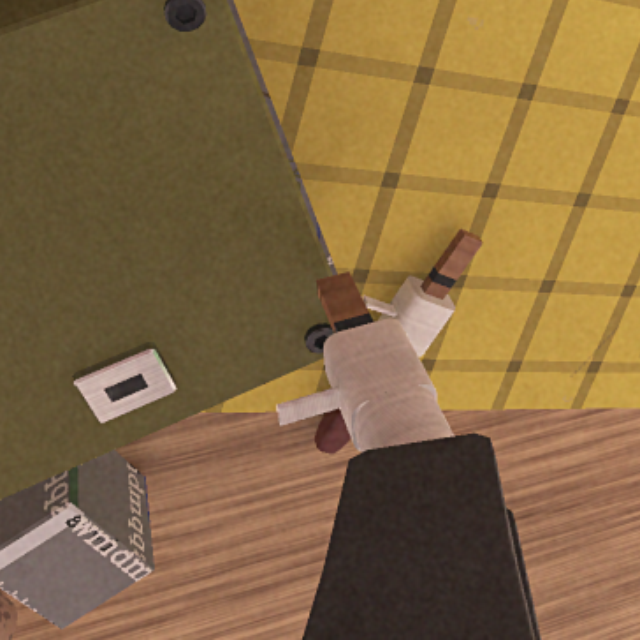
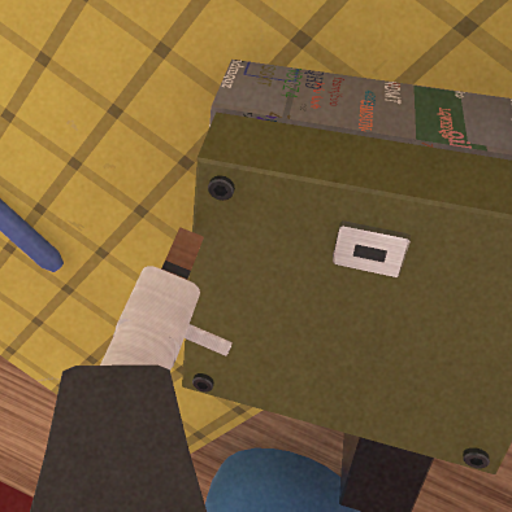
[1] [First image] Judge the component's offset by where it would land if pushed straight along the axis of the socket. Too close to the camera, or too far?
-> Too close.
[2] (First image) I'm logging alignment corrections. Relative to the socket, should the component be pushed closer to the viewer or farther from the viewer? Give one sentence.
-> It should be pushed farther from the viewer.
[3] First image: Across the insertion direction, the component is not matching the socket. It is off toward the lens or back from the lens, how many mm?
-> Toward the lens, 9.9 mm.
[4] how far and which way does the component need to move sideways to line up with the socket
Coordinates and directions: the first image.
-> 33.5 mm left
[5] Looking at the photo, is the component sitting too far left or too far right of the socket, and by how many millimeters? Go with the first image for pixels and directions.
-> Too far right, 33.5 mm
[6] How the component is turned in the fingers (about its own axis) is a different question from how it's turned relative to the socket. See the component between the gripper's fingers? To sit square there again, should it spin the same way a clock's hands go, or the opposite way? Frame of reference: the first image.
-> It should spin the opposite way to a clock's hands, by 11.9°.
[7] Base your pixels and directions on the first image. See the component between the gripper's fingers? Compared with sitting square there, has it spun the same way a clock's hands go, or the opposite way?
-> It has spun the same way as a clock's hands, by 11.9°.
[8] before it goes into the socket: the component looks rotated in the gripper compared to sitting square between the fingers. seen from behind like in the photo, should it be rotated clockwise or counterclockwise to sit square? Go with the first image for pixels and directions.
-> counterclockwise
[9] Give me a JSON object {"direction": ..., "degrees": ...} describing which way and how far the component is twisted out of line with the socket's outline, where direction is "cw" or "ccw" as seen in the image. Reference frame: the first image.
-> {"direction": "cw", "degrees": 11.9}
